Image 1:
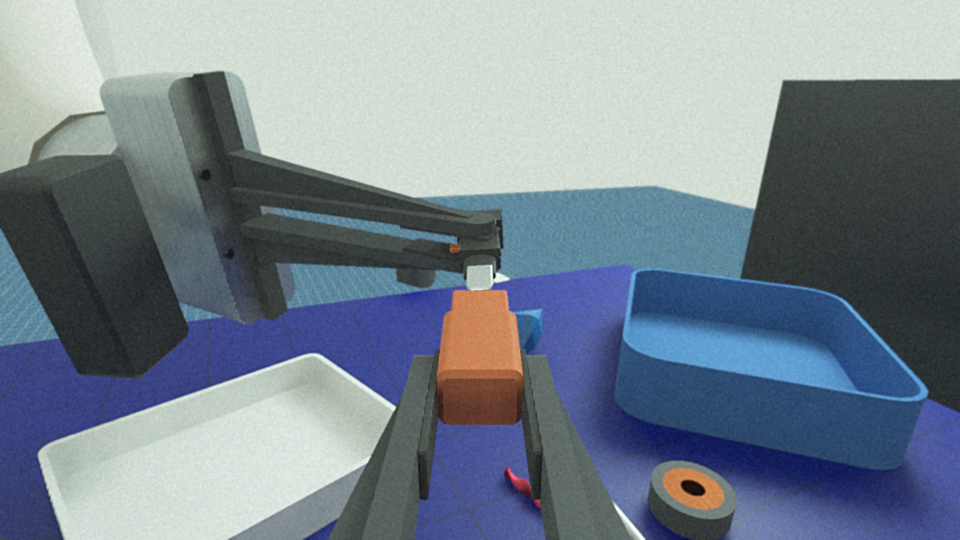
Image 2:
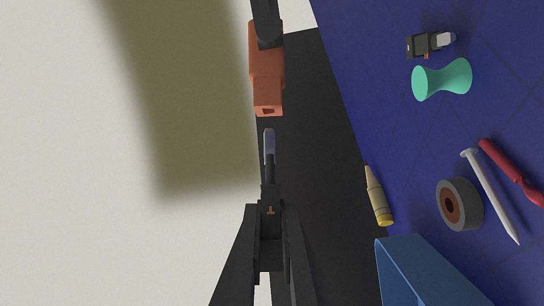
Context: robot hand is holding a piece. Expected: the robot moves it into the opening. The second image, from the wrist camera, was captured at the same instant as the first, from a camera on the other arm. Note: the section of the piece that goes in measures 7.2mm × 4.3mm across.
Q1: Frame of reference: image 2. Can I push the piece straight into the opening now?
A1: No. Turn the piece 4° counterclockwise, as seen from its back end. Then slide it straight in.
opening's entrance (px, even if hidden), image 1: (480, 308)
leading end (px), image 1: (479, 294)
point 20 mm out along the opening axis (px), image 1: (480, 273)
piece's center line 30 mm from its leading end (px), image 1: (479, 248)
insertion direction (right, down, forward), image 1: [0.00, 0.44, -0.90]
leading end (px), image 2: (269, 129)
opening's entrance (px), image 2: (268, 111)
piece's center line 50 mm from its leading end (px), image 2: (272, 266)
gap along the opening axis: 7.4 mm
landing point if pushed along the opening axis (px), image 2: (268, 111)
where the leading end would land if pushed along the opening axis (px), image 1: (479, 308)

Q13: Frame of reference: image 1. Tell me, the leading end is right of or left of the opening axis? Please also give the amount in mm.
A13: 0.0 mm
